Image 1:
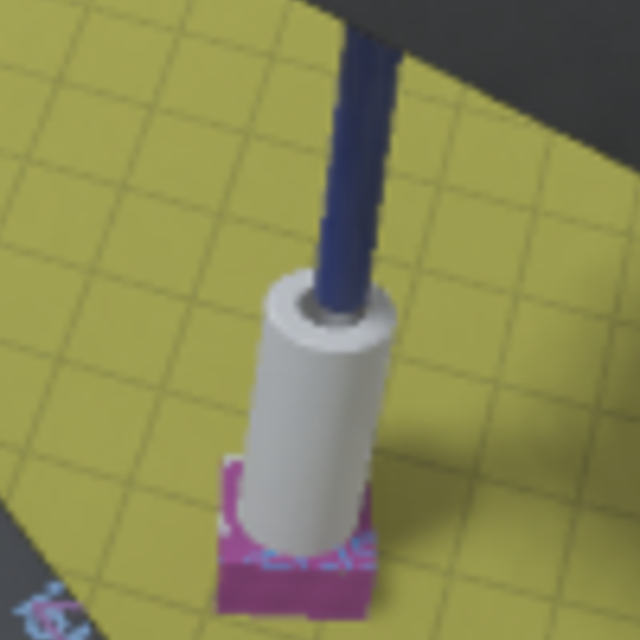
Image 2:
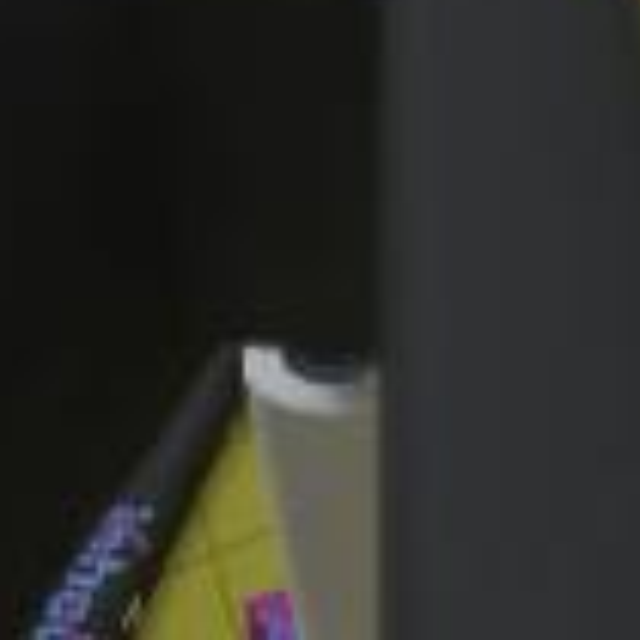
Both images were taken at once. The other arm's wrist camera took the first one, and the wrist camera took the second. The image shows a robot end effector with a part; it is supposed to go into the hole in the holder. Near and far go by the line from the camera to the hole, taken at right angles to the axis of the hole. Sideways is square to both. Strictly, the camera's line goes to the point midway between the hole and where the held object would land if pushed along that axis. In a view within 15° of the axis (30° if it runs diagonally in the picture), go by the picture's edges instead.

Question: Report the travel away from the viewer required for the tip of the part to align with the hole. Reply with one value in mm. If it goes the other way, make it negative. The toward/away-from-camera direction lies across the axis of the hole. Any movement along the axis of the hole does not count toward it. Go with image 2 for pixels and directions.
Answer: +0.6
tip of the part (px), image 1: (339, 307)
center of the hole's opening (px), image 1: (332, 305)
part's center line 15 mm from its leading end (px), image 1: (358, 158)
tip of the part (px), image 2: (327, 358)
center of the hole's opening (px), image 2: (331, 354)
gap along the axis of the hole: 0.2 mm
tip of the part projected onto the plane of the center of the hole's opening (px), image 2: (327, 361)
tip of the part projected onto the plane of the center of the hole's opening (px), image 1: (338, 309)

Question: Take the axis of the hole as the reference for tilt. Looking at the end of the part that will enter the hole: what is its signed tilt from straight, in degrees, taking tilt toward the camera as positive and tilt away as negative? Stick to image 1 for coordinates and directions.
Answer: -2°

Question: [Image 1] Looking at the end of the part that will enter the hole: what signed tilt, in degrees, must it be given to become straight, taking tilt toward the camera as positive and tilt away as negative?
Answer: 2°
